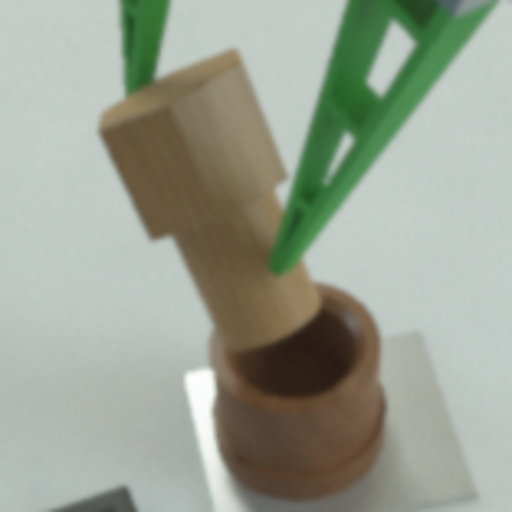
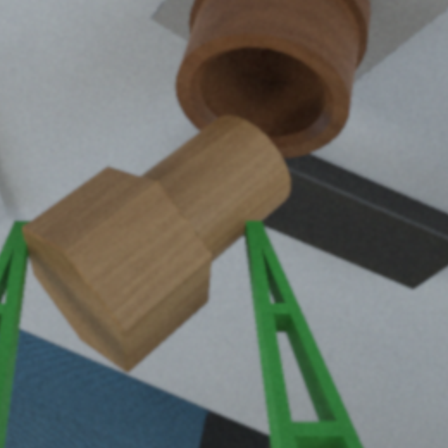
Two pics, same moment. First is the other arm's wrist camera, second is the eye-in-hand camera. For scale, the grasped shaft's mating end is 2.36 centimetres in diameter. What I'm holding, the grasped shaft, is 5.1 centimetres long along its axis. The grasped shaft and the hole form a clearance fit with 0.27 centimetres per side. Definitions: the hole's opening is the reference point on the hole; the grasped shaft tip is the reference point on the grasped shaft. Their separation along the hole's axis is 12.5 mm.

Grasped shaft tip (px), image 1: (270, 321)
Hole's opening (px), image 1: (294, 344)
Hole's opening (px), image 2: (259, 100)
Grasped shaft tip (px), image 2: (249, 160)
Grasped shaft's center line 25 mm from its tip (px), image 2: (169, 223)
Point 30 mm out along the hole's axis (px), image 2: (235, 204)
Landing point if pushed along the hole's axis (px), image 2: (258, 120)
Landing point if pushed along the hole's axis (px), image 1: (273, 360)
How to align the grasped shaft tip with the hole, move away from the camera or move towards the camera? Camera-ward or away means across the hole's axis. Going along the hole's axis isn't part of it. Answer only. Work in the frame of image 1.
Away
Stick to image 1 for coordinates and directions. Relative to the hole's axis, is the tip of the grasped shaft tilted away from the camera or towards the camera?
Towards
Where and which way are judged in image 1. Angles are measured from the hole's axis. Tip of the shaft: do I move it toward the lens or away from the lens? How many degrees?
Away from the lens, 26°
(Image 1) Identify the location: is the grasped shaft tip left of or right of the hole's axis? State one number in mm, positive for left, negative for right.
5.0
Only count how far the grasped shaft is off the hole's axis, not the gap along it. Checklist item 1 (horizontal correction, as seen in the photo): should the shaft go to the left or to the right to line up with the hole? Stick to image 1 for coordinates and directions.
Right
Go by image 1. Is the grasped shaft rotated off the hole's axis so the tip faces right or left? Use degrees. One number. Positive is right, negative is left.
18
